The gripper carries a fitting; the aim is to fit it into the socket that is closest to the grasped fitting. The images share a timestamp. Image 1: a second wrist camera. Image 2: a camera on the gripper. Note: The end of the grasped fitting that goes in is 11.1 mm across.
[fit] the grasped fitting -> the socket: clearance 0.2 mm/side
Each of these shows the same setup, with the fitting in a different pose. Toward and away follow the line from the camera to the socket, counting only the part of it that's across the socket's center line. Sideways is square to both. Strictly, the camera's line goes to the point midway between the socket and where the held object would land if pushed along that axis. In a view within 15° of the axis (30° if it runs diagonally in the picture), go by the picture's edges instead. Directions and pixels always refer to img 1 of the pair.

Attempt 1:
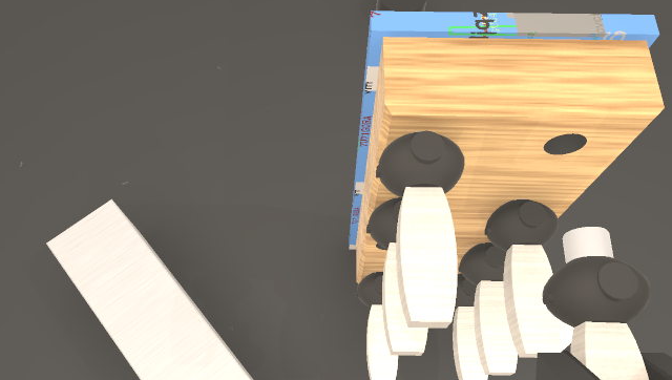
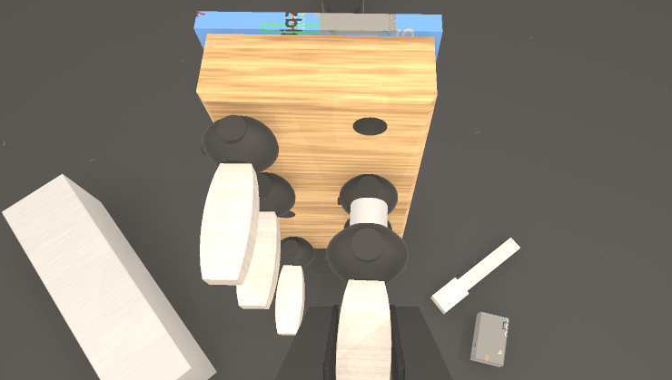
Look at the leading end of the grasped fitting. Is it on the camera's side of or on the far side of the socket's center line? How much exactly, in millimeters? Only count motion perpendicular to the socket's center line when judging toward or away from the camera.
1.9 mm to the camera's side
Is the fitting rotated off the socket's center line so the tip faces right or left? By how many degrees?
1° right
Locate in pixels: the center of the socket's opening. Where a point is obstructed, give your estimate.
[564, 144]

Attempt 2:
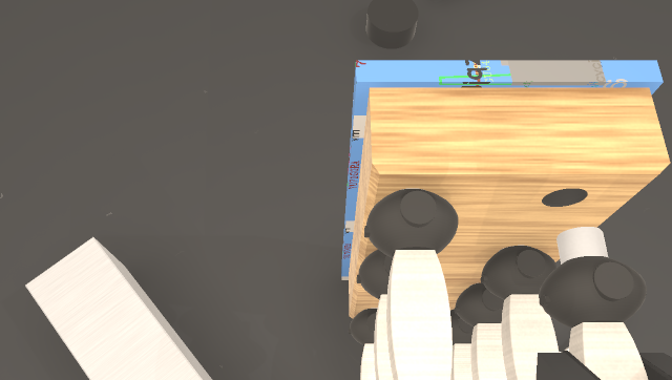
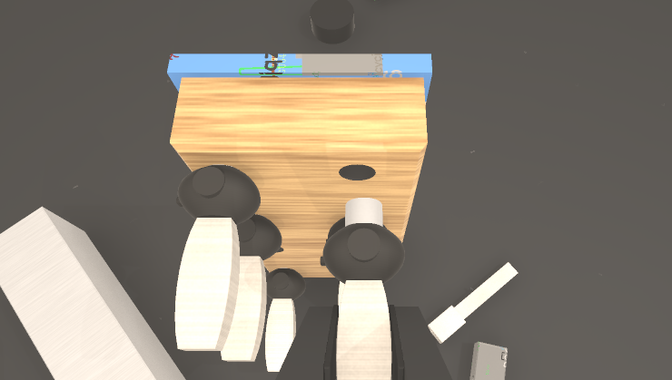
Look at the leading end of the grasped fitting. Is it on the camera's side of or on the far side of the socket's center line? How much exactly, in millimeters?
1.0 mm to the far side
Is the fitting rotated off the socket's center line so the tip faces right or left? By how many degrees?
0°
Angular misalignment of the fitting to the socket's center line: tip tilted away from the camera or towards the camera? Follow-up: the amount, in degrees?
0°
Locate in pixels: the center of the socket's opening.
[564, 197]

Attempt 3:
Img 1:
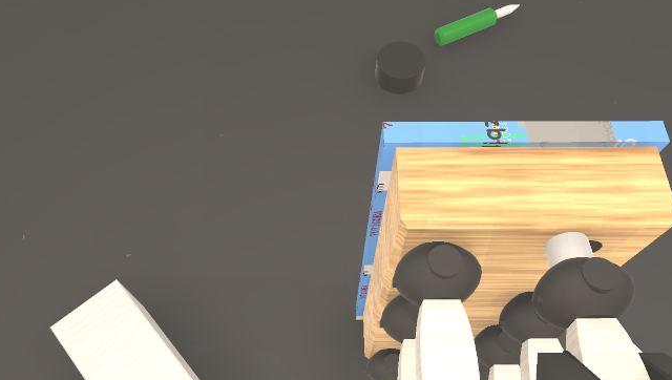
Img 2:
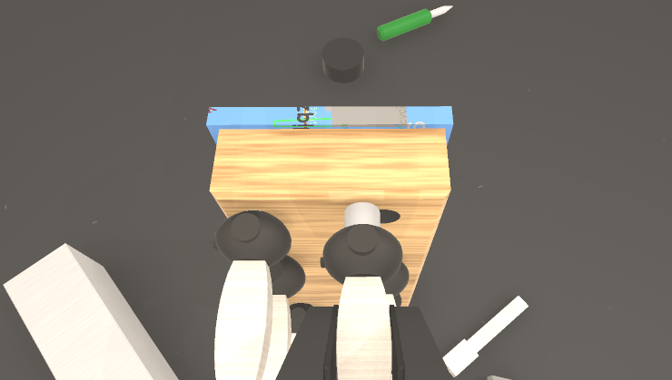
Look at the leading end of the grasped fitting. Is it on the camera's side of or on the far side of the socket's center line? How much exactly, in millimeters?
8.6 mm to the camera's side
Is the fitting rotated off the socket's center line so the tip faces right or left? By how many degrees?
4° left
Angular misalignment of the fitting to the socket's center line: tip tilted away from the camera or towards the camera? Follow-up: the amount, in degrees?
7° away
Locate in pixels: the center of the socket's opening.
[580, 248]

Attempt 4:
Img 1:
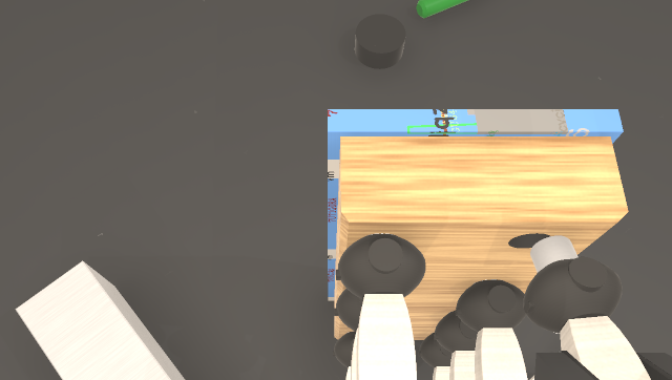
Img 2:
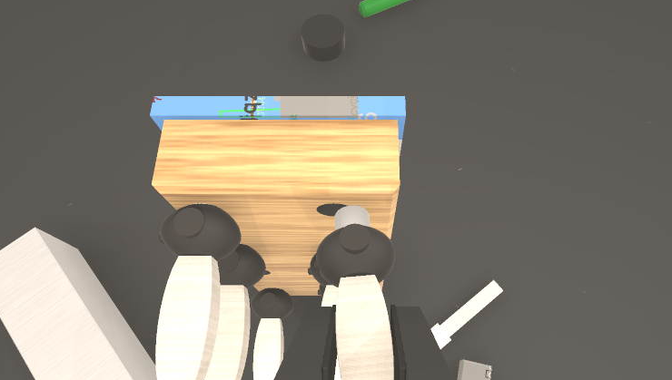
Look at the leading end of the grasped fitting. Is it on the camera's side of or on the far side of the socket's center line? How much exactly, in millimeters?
2.6 mm to the far side
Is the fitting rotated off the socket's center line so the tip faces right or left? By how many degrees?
11° left
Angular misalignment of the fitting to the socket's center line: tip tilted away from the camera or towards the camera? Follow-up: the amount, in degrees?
12° away
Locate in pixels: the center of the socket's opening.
[529, 241]

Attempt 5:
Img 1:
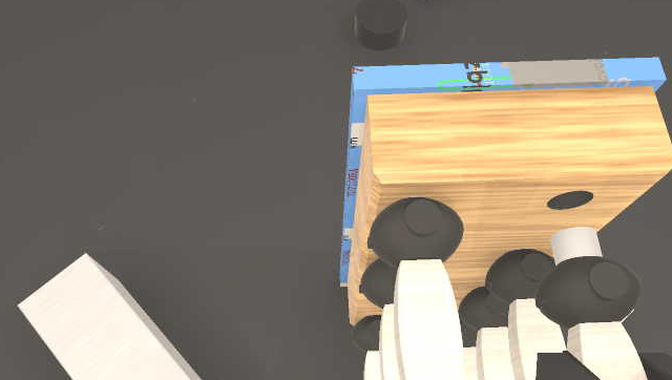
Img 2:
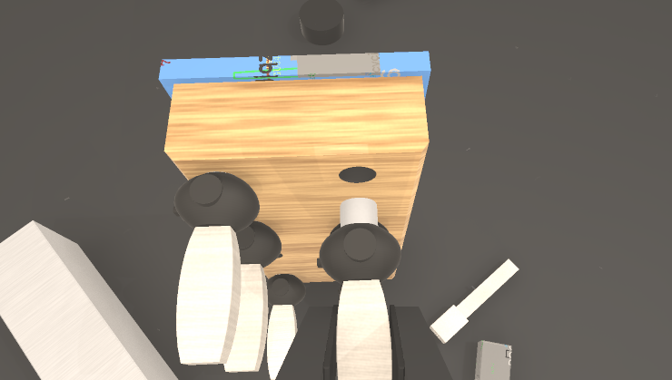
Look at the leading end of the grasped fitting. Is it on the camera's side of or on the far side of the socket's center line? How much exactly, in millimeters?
2.3 mm to the far side
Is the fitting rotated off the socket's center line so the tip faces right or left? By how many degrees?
0°
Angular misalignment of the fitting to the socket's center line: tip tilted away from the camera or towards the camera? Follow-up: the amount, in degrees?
0°
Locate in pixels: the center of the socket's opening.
[569, 200]
